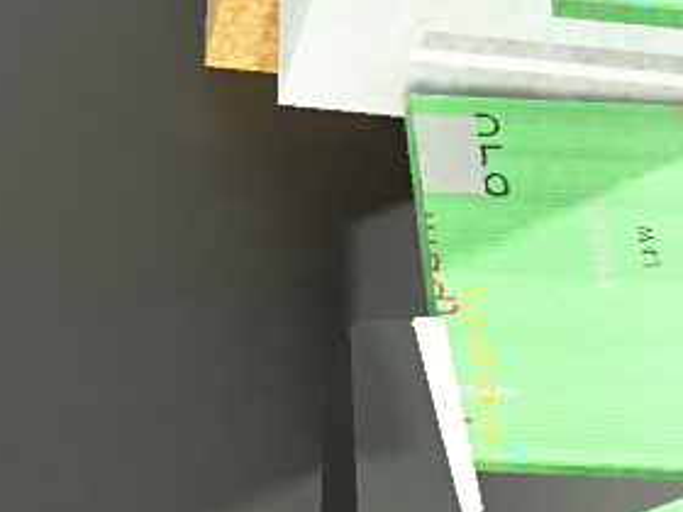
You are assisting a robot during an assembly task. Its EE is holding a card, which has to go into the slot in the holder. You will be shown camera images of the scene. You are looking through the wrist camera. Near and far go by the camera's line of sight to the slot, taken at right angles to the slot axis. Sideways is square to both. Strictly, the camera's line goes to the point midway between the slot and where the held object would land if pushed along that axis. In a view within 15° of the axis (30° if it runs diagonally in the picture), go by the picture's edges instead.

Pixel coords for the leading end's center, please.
(555, 106)
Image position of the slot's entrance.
(575, 60)
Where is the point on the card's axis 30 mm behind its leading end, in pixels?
(616, 446)
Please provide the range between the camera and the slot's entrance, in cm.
14.5 cm
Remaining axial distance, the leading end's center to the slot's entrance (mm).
3 mm
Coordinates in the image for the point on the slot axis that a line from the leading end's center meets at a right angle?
(578, 86)
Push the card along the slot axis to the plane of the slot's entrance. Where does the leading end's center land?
(553, 80)
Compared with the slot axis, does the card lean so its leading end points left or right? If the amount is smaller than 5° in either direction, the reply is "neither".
neither
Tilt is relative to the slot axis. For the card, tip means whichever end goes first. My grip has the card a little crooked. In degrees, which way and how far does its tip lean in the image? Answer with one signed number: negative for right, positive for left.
3.3°
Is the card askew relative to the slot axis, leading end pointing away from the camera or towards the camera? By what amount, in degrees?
Towards, 3.1°
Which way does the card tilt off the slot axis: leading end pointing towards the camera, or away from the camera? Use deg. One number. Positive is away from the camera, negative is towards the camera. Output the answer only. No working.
-3.1
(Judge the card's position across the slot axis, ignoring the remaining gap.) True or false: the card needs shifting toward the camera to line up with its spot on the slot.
True
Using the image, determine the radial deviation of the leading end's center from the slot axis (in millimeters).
3 mm
